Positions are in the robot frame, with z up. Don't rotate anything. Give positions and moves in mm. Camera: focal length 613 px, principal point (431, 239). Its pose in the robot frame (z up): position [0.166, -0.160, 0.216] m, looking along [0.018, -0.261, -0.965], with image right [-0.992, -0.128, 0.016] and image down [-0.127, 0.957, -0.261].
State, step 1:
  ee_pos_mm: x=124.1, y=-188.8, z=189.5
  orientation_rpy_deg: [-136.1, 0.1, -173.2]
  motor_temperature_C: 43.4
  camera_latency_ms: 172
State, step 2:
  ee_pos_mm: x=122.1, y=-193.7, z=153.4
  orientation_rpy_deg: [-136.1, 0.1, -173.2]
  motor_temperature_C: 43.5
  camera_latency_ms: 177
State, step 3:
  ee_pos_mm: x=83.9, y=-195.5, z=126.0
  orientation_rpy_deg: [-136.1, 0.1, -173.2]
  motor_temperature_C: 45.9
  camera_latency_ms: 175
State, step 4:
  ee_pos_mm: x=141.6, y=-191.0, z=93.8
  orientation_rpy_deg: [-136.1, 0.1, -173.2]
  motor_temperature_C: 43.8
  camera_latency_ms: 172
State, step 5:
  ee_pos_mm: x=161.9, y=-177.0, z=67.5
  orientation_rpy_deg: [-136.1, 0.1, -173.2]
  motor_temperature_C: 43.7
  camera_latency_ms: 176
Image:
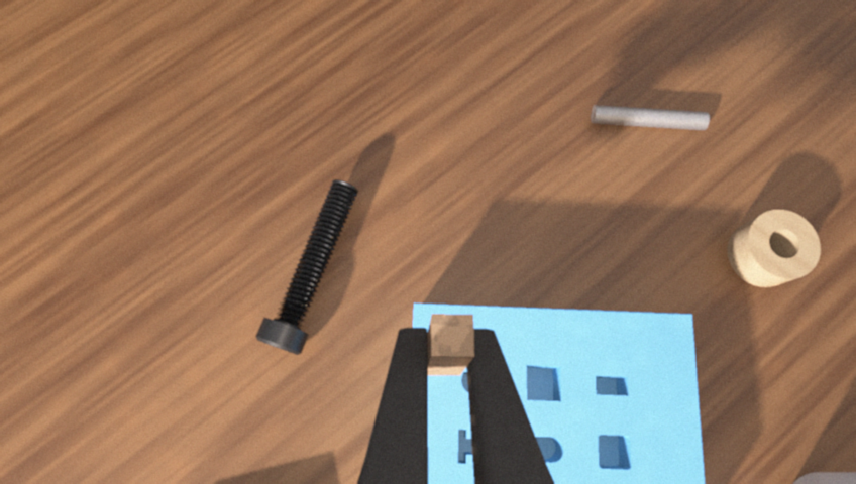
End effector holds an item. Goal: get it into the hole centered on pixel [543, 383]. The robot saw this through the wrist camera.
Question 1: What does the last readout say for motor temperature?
43.7 C
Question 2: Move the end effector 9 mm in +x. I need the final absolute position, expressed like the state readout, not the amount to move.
x=170.9, y=-177.0, z=67.5
